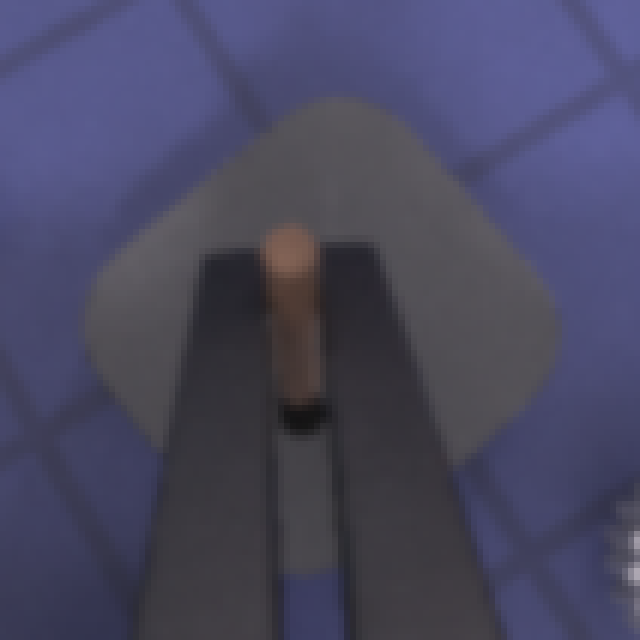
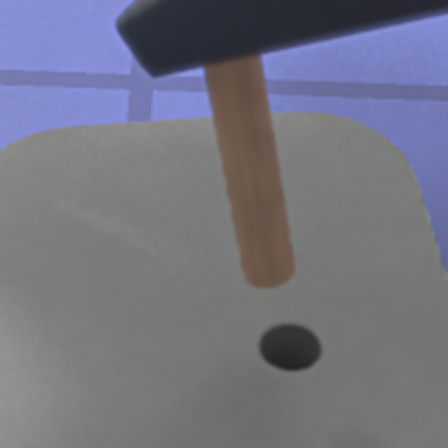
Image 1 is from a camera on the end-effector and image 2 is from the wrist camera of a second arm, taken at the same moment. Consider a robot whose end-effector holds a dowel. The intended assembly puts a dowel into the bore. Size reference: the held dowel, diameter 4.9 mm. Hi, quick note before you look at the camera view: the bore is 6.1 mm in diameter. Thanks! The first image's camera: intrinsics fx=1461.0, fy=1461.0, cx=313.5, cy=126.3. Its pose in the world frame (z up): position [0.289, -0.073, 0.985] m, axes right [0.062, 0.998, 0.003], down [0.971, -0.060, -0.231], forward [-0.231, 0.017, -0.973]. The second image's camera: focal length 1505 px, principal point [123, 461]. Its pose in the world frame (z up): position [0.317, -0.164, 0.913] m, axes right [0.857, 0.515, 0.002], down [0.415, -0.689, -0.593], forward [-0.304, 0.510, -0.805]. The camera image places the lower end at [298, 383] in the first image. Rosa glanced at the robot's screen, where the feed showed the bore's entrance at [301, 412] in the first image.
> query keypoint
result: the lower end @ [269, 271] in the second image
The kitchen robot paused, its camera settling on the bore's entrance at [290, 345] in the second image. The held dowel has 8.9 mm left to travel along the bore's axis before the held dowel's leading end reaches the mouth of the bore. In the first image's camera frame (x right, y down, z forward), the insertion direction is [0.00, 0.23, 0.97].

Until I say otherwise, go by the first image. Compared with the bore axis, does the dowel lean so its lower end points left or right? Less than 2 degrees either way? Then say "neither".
neither
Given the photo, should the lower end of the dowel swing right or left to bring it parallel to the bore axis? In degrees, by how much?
Left, 0.8 degrees
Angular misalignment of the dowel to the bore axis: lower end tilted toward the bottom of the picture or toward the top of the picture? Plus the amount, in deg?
Down, 14.0 degrees
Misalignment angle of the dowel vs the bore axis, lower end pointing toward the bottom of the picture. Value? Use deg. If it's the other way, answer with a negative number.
+14.0
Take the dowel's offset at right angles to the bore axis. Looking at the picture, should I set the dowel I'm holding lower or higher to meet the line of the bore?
lower
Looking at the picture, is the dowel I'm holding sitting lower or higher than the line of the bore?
higher
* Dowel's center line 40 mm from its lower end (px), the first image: [289, 253]
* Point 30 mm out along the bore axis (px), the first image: [299, 400]
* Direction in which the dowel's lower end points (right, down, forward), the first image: [0.01, 0.46, 0.89]
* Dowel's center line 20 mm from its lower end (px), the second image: [236, 87]
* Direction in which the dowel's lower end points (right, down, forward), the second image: [0.20, 0.68, 0.71]
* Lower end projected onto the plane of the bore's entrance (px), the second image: [262, 334]
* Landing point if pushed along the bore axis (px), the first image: [298, 387]
